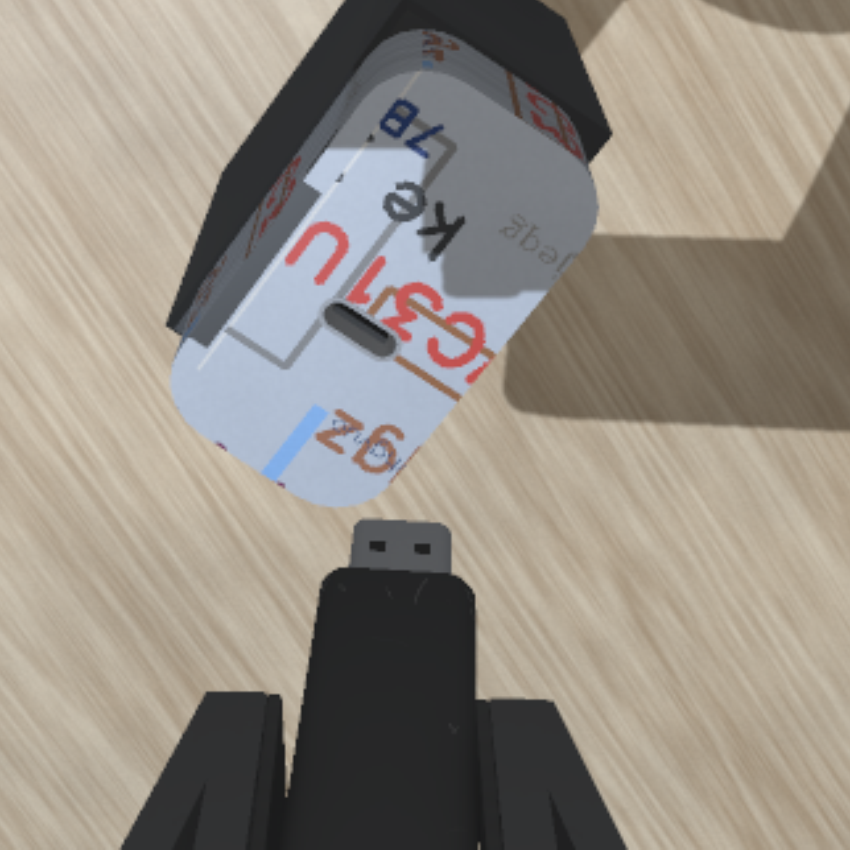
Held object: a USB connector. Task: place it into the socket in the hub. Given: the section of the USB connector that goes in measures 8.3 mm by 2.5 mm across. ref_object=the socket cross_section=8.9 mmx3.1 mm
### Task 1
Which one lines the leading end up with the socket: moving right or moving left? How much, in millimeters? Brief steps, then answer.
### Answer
Leading end at [402, 531], socket at [360, 329]
Gap along the axis ≈ 27.1 mm
Pushed straight in, it lands at [405, 340]
Its miss has a component of 45.6 px right
Scale that way ≈ 9.27 px/mm
Offset = 45.6 / 9.27 = 4.9 mm
Final answer: 4.9 mm left

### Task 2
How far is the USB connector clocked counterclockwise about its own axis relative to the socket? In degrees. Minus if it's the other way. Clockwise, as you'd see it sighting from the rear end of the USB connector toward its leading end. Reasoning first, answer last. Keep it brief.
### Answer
Across its leading end, its midline runs from [354, 528] to [451, 534]
Matched to the socket, that would run from [362, 503] to [442, 559]
So it's rolled about 36° counterclockwise
Final answer: 36

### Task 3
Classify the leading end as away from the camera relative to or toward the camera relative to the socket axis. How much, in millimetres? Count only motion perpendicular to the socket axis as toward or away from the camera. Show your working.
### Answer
Leading end at [402, 531], socket at [360, 329]
Gap along the axis ≈ 27.1 mm
Pushed straight in, it lands at [405, 340]
Its miss has a component of 7.7 px away from the camera
Scale that way ≈ 8.3 px/mm
Offset = 7.7 / 8.3 = 0.9 mm
Final answer: 0.9 mm away

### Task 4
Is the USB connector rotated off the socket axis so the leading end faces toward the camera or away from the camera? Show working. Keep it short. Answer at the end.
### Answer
Leading end at [402, 531]
20 mm back along its center line: [386, 748]
If it were straight, that would be at [399, 757]
The difference has a component of 7.0 px toward the camera
At about 12.24 px/mm, that's 7.0 / 12.24 = 0.6 mm
Its rear end leans asin(0.6 / 20) = 2° that way, so its leading end points away from the camera
Final answer: away

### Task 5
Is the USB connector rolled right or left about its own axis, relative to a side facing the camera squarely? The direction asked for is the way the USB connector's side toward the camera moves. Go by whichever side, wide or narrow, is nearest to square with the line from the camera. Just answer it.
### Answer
left
